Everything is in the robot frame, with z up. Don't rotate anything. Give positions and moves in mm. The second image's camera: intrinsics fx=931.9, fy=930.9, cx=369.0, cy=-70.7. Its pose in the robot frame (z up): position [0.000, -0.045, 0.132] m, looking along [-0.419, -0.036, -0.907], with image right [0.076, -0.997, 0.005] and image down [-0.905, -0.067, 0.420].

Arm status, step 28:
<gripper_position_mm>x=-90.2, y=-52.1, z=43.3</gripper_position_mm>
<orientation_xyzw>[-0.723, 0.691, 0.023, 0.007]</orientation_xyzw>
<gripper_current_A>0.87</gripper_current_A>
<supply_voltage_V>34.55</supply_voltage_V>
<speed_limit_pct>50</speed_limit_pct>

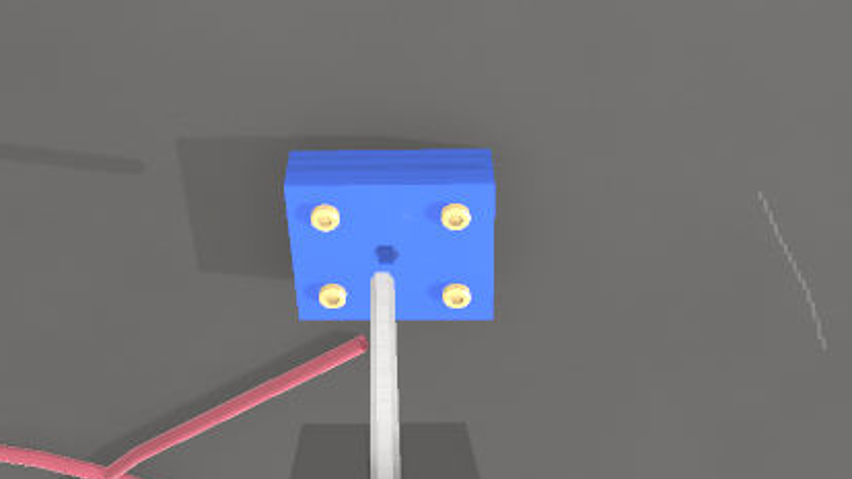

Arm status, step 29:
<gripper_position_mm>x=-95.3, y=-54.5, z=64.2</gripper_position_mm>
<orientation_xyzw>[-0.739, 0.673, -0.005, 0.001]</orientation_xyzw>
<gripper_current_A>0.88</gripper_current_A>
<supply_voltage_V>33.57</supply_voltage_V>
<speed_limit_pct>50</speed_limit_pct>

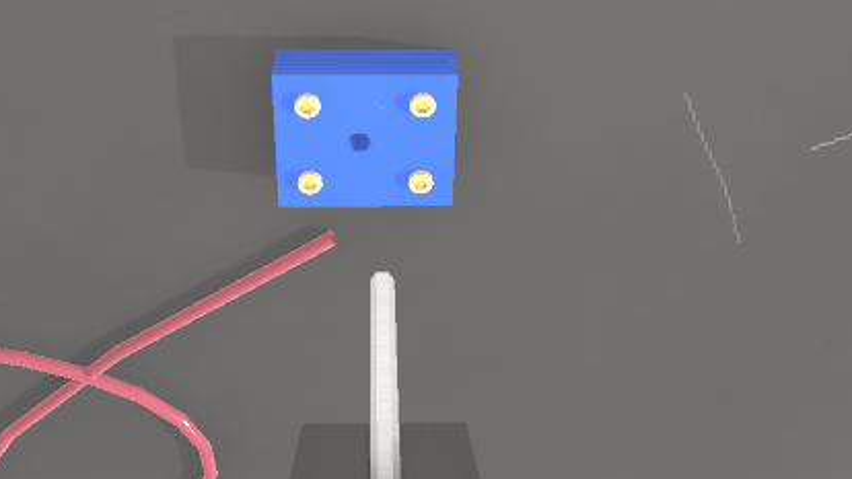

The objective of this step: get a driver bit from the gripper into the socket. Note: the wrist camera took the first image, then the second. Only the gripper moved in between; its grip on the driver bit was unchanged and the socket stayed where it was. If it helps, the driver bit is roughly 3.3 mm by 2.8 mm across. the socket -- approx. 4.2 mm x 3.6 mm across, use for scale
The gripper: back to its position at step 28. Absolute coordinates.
x=-90.2, y=-52.1, z=43.3

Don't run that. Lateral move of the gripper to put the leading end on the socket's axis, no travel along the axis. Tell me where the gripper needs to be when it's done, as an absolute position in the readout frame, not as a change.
x=-95.8, y=-51.3, z=64.2

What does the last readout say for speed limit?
50%
